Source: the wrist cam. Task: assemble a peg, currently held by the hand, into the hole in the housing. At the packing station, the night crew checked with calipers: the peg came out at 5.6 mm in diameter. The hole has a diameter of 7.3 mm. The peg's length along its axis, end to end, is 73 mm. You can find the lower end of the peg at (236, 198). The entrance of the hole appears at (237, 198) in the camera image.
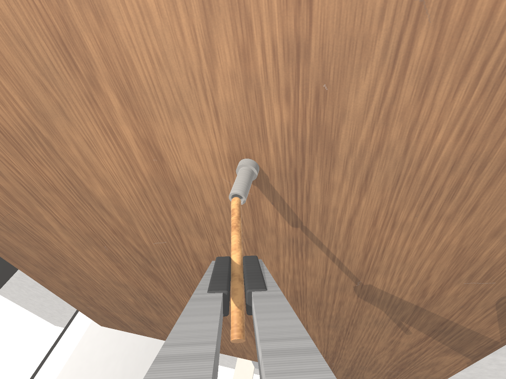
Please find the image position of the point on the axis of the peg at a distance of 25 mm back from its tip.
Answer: (236, 234)
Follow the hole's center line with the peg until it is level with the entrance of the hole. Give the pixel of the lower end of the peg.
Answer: (237, 195)
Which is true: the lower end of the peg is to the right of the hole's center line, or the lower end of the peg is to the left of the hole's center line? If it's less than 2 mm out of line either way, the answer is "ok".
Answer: ok
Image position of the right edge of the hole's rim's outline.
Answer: (243, 201)
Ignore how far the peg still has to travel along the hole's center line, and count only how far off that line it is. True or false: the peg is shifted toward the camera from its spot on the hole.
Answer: True
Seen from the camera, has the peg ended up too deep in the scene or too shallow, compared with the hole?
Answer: Too shallow
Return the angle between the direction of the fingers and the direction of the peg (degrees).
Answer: 44 degrees
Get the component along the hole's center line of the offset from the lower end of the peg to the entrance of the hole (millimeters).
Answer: 2.7 mm
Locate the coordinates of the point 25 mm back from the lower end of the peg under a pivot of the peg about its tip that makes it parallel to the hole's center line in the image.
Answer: (223, 233)
